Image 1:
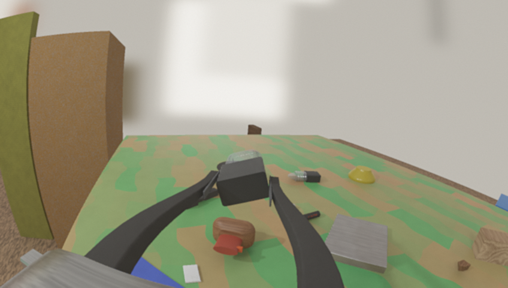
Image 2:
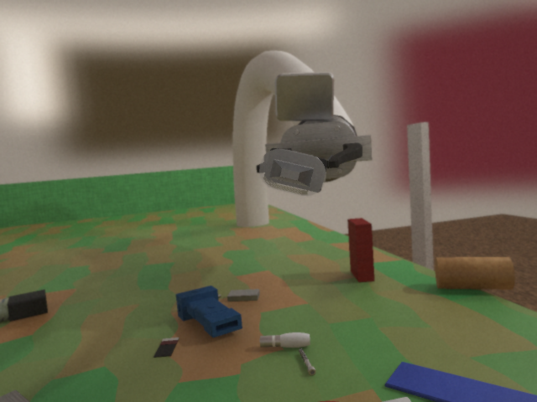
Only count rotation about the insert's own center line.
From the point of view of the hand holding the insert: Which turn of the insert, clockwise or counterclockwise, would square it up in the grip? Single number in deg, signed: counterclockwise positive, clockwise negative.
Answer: -17.2
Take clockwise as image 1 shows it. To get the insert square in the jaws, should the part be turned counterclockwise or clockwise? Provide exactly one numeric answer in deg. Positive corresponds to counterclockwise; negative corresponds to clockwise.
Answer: -17.2
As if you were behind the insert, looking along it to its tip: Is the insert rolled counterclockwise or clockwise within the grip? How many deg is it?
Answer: 17.2° counterclockwise
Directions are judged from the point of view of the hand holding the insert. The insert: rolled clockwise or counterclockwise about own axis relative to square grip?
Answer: counterclockwise
